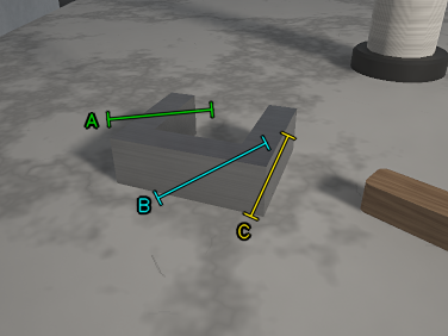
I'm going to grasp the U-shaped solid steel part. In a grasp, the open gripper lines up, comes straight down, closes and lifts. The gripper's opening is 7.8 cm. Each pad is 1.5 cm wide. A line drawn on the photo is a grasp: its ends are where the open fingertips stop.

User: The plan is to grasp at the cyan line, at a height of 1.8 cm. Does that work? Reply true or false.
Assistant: false
